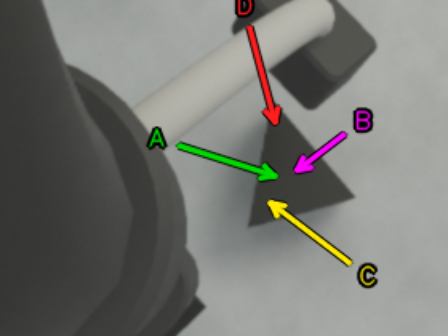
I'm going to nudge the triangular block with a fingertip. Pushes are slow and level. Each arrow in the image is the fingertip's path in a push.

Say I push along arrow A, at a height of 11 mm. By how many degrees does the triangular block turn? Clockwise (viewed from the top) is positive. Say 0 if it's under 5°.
0
